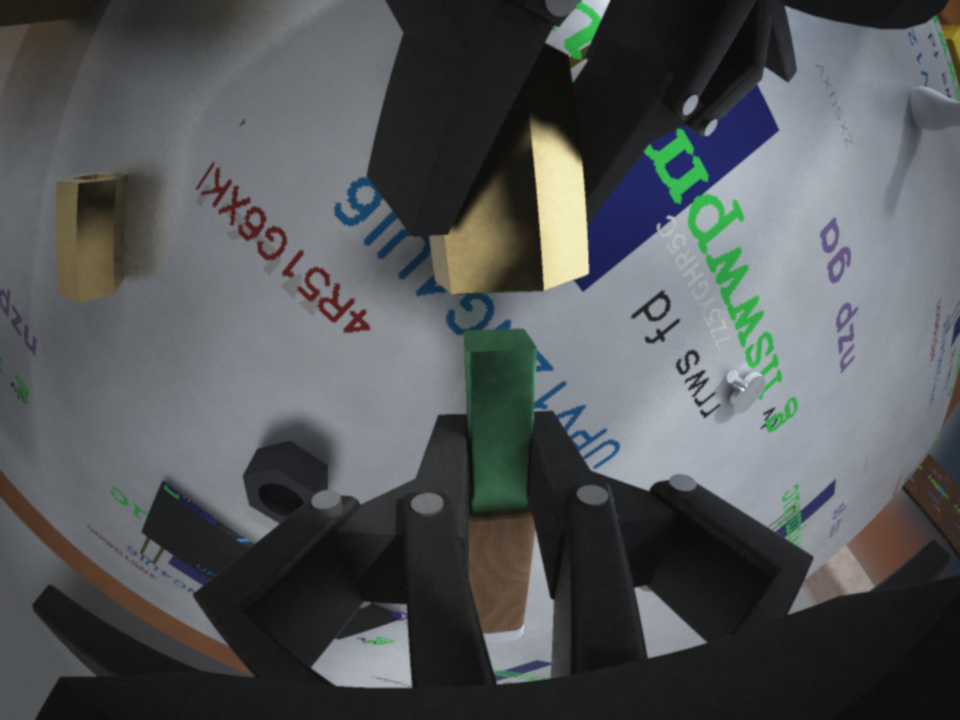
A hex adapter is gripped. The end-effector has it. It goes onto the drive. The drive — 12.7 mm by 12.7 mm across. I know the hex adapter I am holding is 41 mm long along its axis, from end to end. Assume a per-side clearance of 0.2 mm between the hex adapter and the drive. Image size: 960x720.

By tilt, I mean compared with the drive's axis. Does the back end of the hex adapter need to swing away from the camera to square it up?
Yes
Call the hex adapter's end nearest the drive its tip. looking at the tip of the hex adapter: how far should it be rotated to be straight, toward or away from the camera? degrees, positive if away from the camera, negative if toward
-2°
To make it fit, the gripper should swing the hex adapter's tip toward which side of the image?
Left
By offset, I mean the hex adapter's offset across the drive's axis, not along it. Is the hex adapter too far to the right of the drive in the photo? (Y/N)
Y
